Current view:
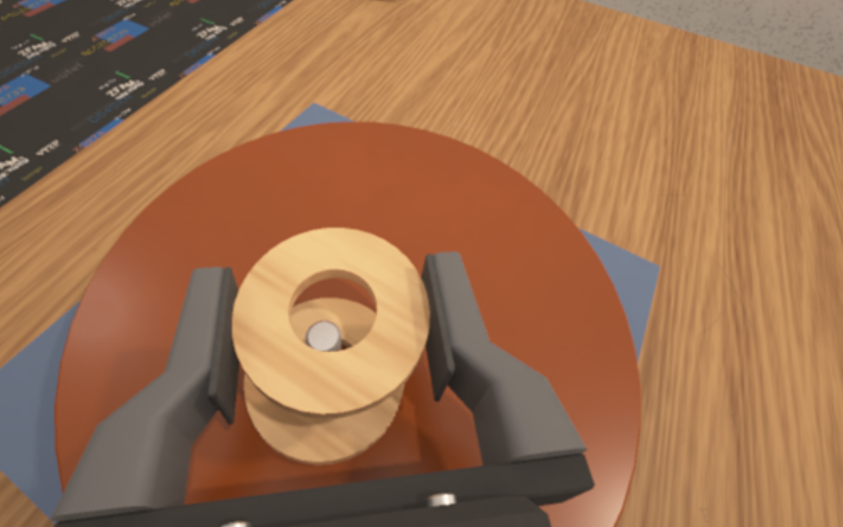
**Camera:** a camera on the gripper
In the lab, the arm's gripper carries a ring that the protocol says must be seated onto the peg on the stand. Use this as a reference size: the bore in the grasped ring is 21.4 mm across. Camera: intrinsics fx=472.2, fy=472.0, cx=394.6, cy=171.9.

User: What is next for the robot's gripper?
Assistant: It's lined up and straight, so push it straight on.
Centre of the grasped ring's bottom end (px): (333, 316)
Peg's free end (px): (323, 336)
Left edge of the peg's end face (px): (308, 337)
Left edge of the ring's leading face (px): (235, 326)
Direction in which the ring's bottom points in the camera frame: [-0.08, 0.66, 0.74]
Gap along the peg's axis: 7.8 mm
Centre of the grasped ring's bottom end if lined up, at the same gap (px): (322, 323)
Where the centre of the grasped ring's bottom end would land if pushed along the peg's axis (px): (334, 329)
